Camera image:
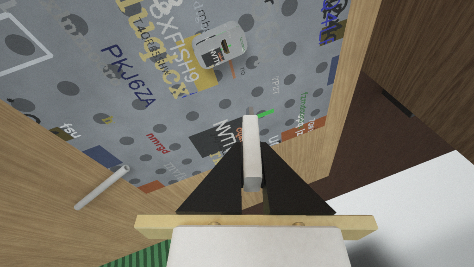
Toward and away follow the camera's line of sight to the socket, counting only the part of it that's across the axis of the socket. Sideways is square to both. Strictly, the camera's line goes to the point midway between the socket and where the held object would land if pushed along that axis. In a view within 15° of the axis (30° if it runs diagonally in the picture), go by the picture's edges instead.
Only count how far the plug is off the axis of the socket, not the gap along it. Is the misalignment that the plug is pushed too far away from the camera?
No
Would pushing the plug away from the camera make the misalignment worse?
No
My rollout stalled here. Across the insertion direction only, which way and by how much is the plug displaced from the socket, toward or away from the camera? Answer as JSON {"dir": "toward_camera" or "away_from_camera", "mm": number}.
{"dir": "toward_camera", "mm": 3}
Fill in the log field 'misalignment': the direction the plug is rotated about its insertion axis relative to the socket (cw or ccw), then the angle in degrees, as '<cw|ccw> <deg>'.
cw 16
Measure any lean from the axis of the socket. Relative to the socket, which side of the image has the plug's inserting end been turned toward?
Right
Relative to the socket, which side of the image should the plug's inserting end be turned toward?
Left
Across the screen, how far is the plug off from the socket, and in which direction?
7 mm to the left
